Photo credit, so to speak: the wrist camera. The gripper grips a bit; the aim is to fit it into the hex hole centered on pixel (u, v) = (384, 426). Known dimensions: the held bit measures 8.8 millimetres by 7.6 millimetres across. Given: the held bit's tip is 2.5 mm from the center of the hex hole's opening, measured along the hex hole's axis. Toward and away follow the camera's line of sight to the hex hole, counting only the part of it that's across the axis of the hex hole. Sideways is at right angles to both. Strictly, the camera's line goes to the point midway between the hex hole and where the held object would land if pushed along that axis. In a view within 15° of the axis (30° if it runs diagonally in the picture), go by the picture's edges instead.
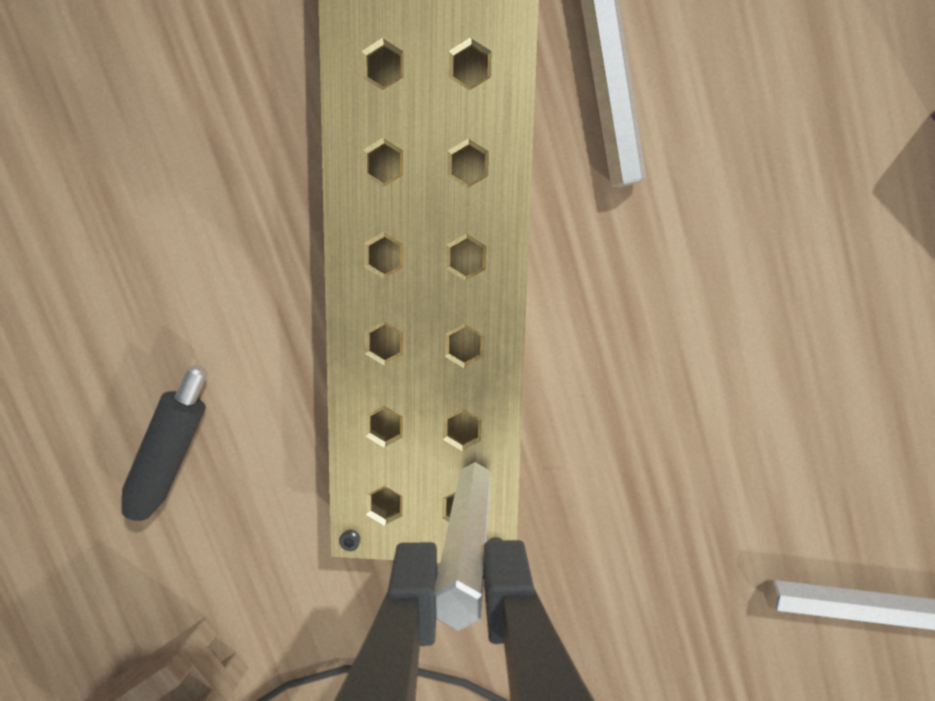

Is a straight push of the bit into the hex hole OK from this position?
No. Move the bit 0.0269 m to the left and 0.0033 m toward the viewer. Then slide it straight in.
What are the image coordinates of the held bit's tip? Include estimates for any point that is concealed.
[475, 477]
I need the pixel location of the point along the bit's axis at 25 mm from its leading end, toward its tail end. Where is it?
[468, 523]
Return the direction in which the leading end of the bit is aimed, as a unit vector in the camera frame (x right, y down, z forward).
[0.07, -0.15, 0.99]
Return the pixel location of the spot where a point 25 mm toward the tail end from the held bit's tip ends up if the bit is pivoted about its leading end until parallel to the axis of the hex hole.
[469, 524]
